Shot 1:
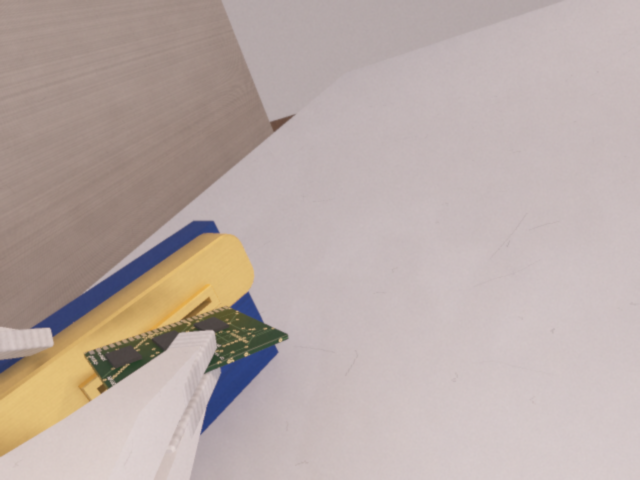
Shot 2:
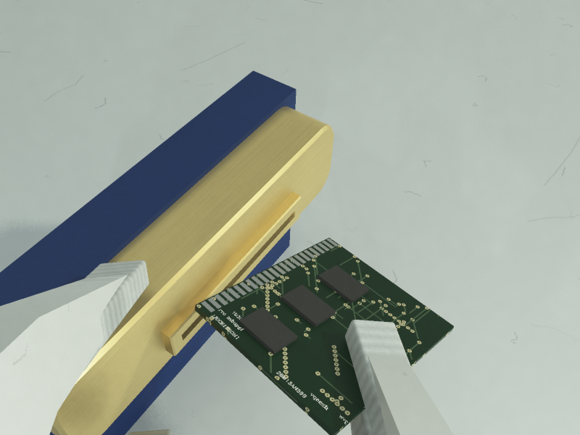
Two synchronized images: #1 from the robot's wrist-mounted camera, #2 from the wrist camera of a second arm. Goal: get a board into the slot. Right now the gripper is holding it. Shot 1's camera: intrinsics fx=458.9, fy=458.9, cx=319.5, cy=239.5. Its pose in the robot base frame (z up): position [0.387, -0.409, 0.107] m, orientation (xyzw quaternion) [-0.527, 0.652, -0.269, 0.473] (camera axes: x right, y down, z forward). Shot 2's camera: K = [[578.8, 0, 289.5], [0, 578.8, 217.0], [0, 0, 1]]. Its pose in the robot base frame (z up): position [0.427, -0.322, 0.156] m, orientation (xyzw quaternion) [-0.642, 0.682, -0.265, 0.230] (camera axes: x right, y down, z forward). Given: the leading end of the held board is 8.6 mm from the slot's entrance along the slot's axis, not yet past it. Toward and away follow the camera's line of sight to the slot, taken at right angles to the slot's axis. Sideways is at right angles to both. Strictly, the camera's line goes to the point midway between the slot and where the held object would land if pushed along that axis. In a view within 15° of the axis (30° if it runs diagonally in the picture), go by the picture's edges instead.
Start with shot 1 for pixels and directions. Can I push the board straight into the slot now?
Not yet. Swing the board's back end 7° up in the image and 7° away from the camera, pivoting on its leading end. Turn it 19° counterclockwise, as seen from its back end. Shift the board 4.0 mm down in the image and 6.5 mm away from the camera. Then slide it straight in.
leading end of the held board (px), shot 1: (161, 329)
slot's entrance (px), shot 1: (159, 341)
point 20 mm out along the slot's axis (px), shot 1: (190, 351)
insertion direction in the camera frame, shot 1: [-0.74, -0.03, 0.67]
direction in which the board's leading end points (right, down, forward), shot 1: [-0.61, -0.09, 0.79]
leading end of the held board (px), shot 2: (268, 269)
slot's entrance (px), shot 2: (243, 270)
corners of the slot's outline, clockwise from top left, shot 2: (294, 210), (294, 216), (182, 340), (181, 335)
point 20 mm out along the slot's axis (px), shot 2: (305, 306)
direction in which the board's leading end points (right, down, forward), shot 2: [-0.72, -0.51, 0.47]
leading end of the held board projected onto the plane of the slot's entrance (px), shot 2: (241, 253)
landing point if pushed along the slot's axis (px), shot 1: (149, 325)
